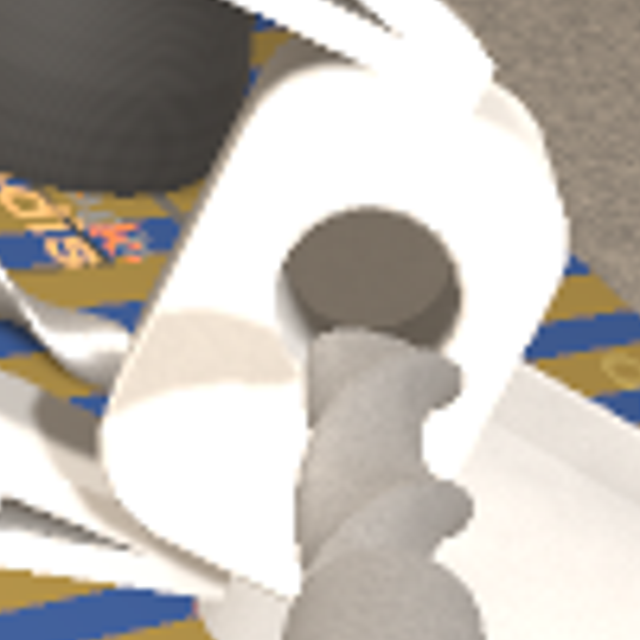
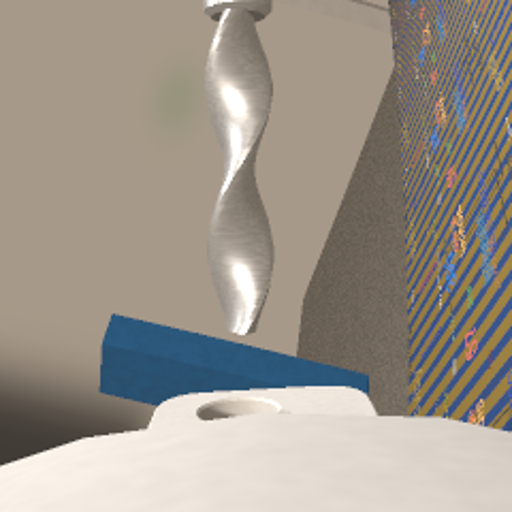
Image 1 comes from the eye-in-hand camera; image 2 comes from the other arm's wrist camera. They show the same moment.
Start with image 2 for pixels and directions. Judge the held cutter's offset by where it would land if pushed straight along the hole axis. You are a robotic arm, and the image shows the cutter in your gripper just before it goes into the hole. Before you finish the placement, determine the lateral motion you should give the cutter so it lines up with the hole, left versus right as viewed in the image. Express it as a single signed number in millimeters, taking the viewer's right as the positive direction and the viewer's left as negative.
-1 mm

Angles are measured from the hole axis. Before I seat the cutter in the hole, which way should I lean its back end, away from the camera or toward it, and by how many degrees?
Toward the camera, by 2 degrees.

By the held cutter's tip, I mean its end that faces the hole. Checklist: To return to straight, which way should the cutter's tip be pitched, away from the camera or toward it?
The tip should be pitched 2° away from the camera.

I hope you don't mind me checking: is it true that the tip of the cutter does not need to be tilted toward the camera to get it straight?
Yes

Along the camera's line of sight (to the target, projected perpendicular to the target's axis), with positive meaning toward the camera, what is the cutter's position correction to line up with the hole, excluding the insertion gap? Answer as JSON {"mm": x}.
{"mm": 2}

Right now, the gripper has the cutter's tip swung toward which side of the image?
Left
